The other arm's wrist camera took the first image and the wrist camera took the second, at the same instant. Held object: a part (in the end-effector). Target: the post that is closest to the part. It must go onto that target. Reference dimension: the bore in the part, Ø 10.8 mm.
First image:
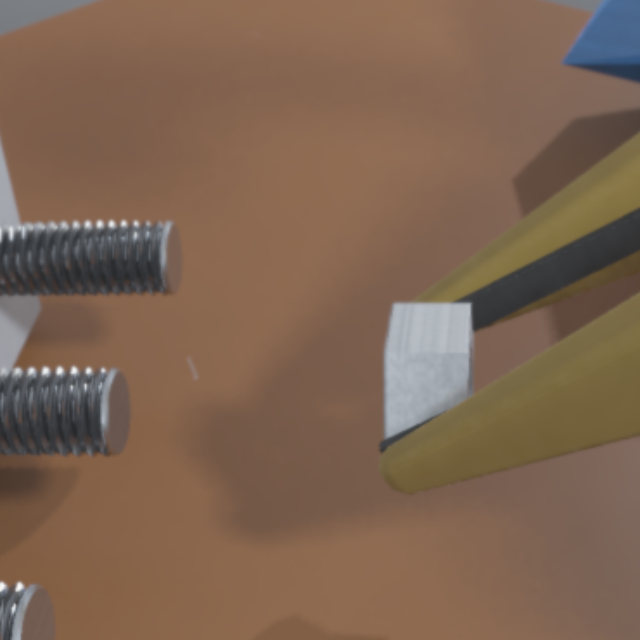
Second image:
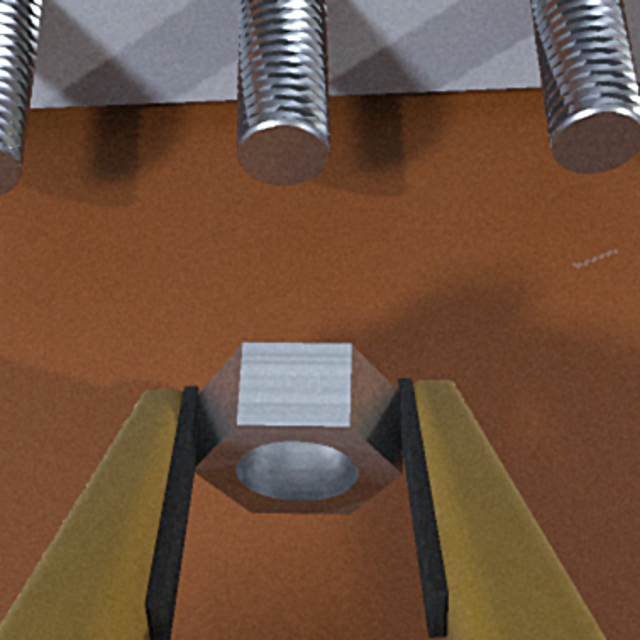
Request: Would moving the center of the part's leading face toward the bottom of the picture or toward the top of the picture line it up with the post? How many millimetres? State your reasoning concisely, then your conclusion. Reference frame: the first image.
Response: Leading end at [391, 389], post at [119, 412]
Gap along the axis ≈ 30.0 mm
Pushed straight on, it lands at [120, 388]
Its miss has a component of 23.8 px toward the top of the picture
Scale that way ≈ 9.05 px/mm
Offset = 23.8 / 9.05 = 2.6 mm
Answer: 2.6 mm down
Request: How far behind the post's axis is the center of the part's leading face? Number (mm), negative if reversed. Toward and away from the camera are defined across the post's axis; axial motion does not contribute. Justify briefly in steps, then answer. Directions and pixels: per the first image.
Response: The first image: leading end at [391, 389], post at [119, 412]
The second image: leading end at [300, 391], post at [283, 156]
Let g be the gap along the axis, d the offset away from the first image's camera, and s the offset downward in the first image
s ≈ -2.6 mm
In the first image it looks 28.9 mm out along the axis: 0.96 g + 0.27 d = 28.9
In the second image it looks 1.7 mm across the axis (right is positive): 0.83 d - 0.55 s = 1.7
Solving: g = 30.0 mm, d = 0.3 mm
Answer: 0.3
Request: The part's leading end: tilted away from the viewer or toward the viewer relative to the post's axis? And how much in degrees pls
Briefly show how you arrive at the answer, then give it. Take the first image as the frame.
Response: If it were straight, the part would be seen about 87° from end-on
It's seen about 84° from end-on
Its back end leans 87 - 84 = 3° toward the viewer, so its leading end points away from the viewer
Answer: 3° away
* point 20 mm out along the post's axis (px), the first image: [299, 413]
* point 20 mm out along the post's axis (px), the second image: [282, 314]
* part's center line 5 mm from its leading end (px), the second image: [298, 438]
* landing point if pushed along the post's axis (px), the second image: [299, 142]
